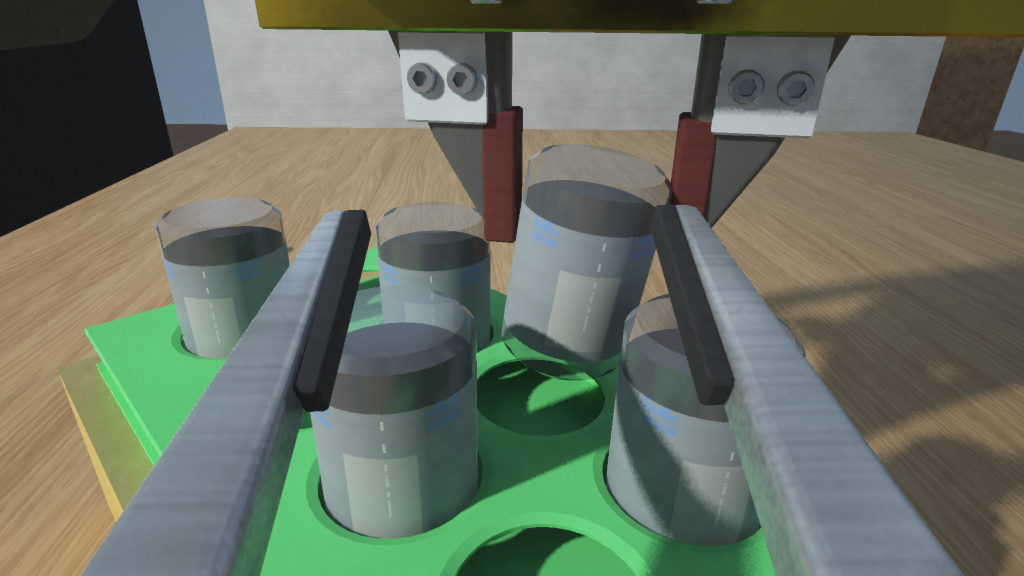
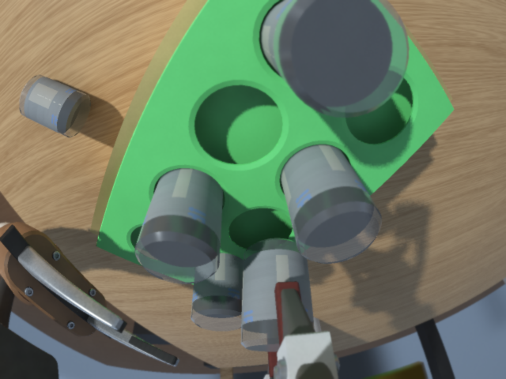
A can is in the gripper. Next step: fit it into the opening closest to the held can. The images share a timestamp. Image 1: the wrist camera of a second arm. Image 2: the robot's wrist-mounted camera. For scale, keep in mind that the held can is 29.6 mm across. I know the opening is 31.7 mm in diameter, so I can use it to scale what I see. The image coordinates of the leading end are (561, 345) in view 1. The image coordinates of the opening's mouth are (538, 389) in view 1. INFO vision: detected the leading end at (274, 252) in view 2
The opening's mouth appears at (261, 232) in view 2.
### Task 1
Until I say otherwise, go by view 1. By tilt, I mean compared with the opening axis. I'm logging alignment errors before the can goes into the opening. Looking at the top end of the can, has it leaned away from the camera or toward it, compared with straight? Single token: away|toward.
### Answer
toward
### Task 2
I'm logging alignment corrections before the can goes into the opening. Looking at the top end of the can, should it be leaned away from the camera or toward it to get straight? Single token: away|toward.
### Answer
away
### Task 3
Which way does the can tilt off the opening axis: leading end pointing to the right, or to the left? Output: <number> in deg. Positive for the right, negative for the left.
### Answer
-7.3
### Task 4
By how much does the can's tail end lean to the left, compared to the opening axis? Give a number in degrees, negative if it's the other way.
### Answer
-7.3
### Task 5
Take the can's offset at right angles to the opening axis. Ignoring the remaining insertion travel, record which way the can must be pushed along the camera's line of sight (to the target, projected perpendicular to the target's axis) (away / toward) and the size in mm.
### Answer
Toward, 6 mm
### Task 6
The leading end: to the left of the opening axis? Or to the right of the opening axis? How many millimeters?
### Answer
right, 5 mm
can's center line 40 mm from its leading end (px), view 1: (596, 189)
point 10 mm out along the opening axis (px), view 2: (262, 248)
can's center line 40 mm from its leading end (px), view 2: (277, 335)
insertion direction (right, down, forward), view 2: [-0.06, -0.62, 0.78]
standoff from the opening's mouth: 9 mm
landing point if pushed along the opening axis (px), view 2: (272, 238)
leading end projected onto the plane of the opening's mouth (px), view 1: (559, 377)
